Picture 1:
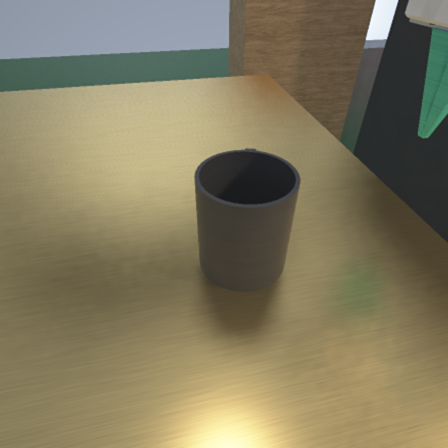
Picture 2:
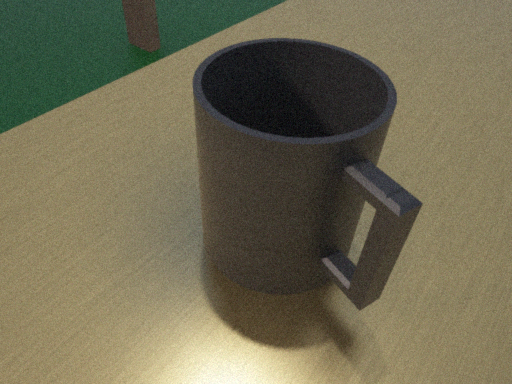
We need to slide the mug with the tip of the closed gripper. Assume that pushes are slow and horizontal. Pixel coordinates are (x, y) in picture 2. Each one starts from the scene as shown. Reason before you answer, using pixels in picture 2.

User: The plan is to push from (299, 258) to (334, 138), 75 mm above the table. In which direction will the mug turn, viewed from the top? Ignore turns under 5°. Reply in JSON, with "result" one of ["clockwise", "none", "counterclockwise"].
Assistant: Center of mass: (289, 186)
Looking along the push, its line passes 17 mm right of the center of mass.
Pushing on the right turns it counterclockwise.
Answer: {"result": "counterclockwise"}

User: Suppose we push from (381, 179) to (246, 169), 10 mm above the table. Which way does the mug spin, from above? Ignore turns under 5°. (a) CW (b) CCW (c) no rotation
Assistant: Center of mass: (289, 186)
Looking along the push, its line passes 44 mm right of the center of mass.
Pushing on the right turns it counterclockwise.
Answer: b

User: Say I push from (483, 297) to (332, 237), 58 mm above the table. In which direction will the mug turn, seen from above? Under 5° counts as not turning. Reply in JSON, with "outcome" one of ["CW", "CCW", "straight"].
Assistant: Center of mass: (289, 186)
Looking along the push, its line passes 36 mm left of the center of mass.
Pushing on the left turns it clockwise.
Answer: {"outcome": "CW"}

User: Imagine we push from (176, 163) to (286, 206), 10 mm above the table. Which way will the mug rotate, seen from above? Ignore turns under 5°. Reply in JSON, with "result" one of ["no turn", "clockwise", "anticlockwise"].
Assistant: Center of mass: (289, 186)
Looking along the push, its line passes 14 mm left of the center of mass.
Pushing on the left turns it clockwise.
Answer: {"result": "clockwise"}

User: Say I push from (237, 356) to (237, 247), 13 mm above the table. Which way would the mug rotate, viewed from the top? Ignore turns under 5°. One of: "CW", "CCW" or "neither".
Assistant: Center of mass: (289, 186)
Looking along the push, its line passes 26 mm left of the center of mass.
Pushing on the left turns it clockwise.
Answer: CW
